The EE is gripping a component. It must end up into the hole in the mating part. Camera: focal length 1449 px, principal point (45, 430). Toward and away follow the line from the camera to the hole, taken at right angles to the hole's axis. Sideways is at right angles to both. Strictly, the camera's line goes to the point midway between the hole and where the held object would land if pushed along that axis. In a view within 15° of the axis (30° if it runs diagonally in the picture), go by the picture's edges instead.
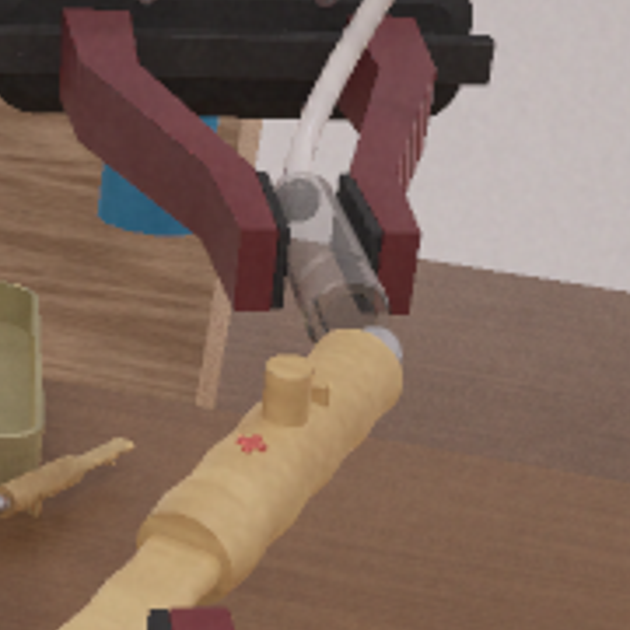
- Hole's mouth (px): (348, 319)
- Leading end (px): (378, 348)
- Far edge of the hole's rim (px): (358, 340)
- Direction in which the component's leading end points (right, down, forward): [0.55, -0.46, 0.70]
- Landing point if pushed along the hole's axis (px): (357, 303)
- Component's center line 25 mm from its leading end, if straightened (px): (431, 464)

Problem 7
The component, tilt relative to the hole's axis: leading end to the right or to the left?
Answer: Right

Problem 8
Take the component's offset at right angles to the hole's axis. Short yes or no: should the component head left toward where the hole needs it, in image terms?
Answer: Yes
